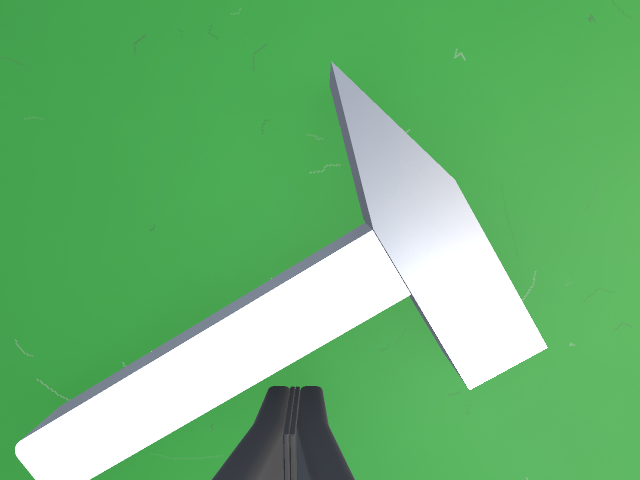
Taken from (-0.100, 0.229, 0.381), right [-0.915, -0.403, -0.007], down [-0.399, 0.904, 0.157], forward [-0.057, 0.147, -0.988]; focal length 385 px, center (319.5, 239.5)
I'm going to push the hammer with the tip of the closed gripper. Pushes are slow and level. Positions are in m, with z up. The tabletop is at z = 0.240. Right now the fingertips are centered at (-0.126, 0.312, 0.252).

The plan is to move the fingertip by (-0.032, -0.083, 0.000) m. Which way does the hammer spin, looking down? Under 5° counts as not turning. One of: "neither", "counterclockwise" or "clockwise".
counterclockwise

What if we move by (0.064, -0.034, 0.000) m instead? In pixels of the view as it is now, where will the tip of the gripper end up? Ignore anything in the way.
(163, 263)

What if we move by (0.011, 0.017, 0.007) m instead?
(246, 458)

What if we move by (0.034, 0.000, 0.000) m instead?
(208, 381)
